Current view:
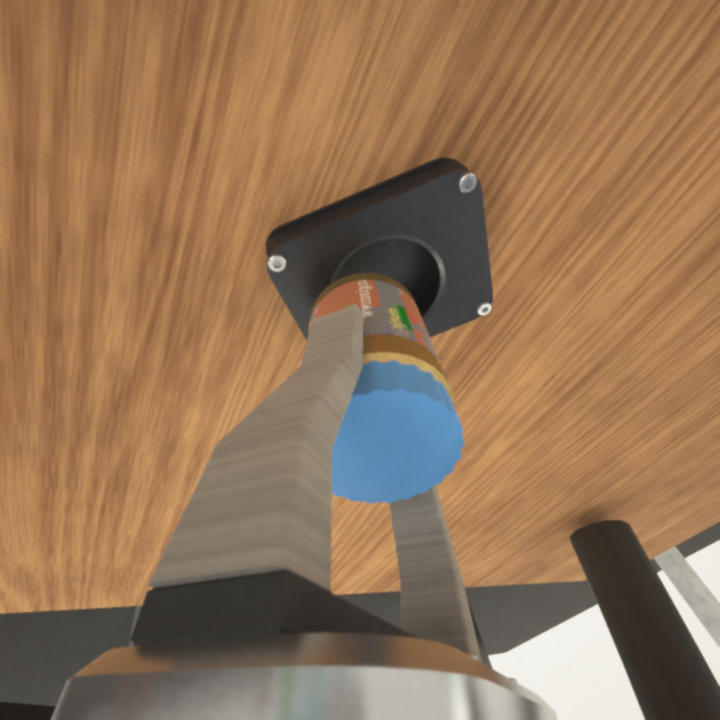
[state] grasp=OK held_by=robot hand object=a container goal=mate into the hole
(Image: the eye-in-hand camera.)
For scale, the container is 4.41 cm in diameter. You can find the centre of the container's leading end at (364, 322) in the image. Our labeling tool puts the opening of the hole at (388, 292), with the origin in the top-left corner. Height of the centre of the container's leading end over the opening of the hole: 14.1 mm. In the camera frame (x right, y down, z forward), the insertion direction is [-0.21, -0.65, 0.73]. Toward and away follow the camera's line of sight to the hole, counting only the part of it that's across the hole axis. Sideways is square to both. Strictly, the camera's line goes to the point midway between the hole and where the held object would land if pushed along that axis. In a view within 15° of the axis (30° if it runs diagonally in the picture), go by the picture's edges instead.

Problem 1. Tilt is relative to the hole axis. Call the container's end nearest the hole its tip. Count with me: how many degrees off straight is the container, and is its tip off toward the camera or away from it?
10 degrees, away from the camera.

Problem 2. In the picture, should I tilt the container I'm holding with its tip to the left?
Yes

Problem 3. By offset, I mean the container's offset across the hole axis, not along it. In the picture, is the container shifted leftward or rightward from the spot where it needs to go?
It's shifted leftward.

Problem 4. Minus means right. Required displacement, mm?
-14.1 mm
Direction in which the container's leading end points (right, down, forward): [-0.07, -0.56, 0.83]
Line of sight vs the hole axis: 36°
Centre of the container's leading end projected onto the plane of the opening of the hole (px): (357, 303)
